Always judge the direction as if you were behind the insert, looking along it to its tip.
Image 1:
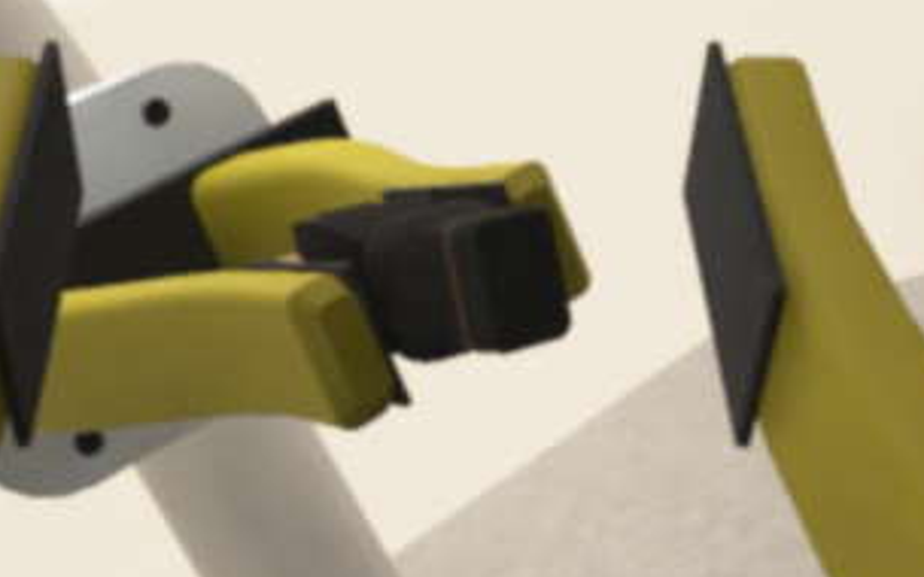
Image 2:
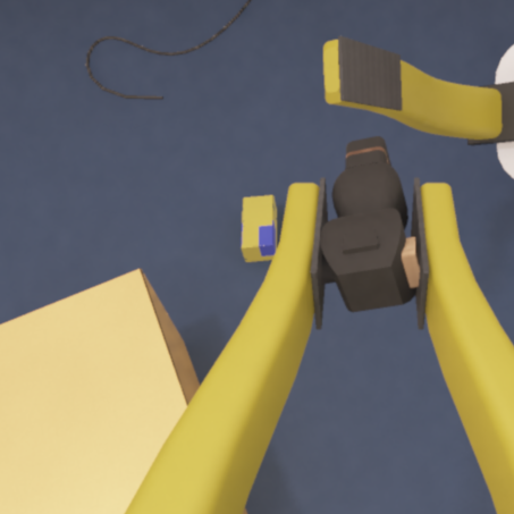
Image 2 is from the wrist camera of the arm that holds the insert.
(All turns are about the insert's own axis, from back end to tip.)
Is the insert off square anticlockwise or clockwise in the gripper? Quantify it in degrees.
14 deg anticlockwise

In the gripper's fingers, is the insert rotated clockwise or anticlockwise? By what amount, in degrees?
14 deg anticlockwise
